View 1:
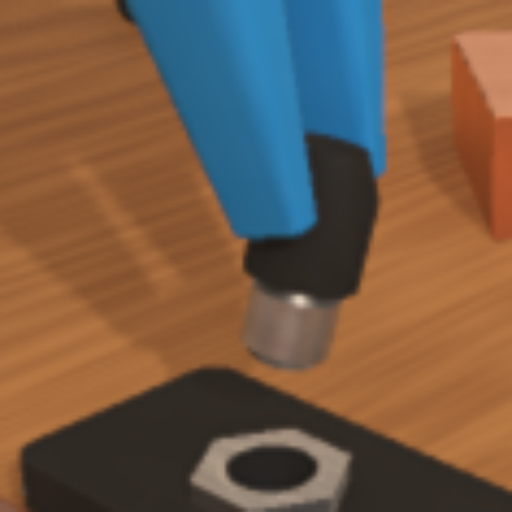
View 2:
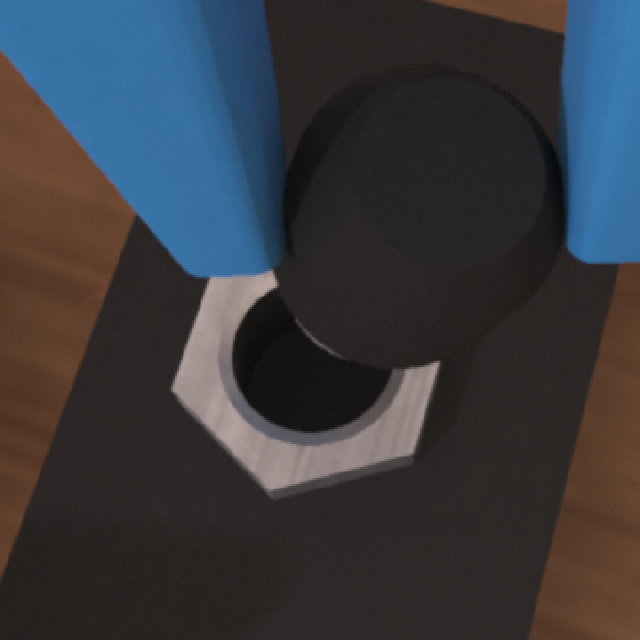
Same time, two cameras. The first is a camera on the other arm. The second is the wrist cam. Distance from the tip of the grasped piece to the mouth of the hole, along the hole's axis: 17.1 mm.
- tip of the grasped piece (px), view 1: (281, 357)
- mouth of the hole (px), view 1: (271, 467)
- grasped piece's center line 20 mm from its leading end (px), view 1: (308, 241)
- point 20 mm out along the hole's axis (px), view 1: (270, 357)
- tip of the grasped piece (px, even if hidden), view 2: (368, 279)
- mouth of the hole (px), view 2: (313, 353)
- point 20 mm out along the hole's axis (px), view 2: (295, 282)
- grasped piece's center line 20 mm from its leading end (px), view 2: (408, 227)
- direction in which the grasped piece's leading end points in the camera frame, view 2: [-0.20, 0.21, 0.96]
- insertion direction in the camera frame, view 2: [-0.02, 0.36, 0.93]
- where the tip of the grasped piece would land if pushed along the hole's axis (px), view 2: (375, 341)
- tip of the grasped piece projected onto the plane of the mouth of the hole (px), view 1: (282, 450)

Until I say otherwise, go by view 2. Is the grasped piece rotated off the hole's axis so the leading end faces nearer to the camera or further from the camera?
further

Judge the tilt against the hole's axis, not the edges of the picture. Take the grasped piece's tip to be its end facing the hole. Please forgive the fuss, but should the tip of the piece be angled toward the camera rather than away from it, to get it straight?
Yes

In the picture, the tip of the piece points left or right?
left

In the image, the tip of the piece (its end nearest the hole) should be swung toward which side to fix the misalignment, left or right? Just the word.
right

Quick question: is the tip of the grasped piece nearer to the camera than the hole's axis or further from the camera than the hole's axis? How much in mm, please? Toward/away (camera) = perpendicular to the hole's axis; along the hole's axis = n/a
0.1 mm further

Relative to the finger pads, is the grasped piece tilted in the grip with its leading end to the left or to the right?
left

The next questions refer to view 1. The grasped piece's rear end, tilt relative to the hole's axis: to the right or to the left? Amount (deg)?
13 deg right

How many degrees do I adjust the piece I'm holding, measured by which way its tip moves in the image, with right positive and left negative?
13°
